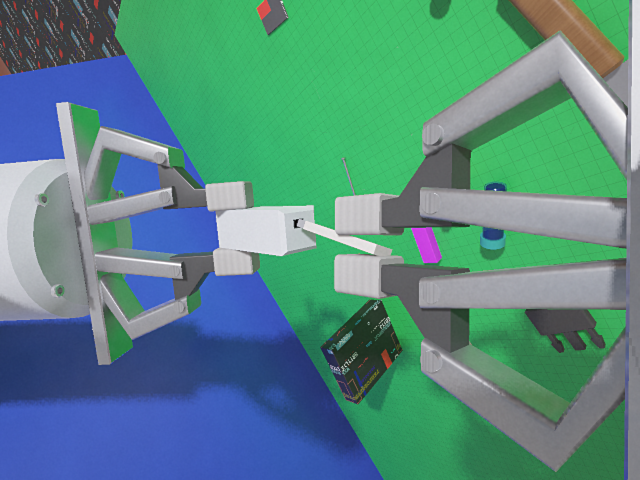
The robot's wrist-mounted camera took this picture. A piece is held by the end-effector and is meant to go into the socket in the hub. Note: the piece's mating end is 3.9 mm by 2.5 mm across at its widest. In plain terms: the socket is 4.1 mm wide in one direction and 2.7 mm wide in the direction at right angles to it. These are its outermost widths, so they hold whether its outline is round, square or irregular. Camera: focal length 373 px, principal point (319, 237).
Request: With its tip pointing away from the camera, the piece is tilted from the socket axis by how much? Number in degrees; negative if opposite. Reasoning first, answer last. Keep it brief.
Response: Tip at (302, 223)
30 mm back along its center line: (368, 246)
If it were straight, that would be at (372, 225)
The difference has a component of 1.3 px towards the camera
At about 2.29 px/mm, that's 1.3 / 2.29 = 0.6 mm
Its back end leans asin(0.6 / 30) = 1° that way, so its tip points away from the camera
=> 1

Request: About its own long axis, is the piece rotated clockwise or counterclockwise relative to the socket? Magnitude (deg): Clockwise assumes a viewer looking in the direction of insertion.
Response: 20° clockwise

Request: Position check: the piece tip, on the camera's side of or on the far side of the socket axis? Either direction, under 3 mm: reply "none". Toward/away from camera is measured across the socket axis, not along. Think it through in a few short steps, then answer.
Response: Tip at (302, 223), socket at (298, 223)
Gap along the axis ≈ 1.8 mm
Pushed straight in, it lands at (298, 223)
Its miss has a component of 0.0 px towards the camera
Scale that way ≈ 2.26 px/mm
Offset = 0.0 / 2.26 = 0.0 mm
=> none

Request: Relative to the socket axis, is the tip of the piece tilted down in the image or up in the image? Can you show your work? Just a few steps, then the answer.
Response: Tip at (302, 223)
30 mm back along its center line: (368, 246)
If it were straight, that would be at (372, 225)
The difference has a component of 21.0 px down in the image
At about 3.6 px/mm, that's 21.0 / 3.6 = 5.8 mm
Its back end leans asin(5.8 / 30) = 11° that way, so its tip points up in the image
=> up

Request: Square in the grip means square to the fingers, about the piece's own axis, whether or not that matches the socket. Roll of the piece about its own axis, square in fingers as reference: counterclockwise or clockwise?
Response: clockwise
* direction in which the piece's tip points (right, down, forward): [-0.65, -0.24, 0.72]
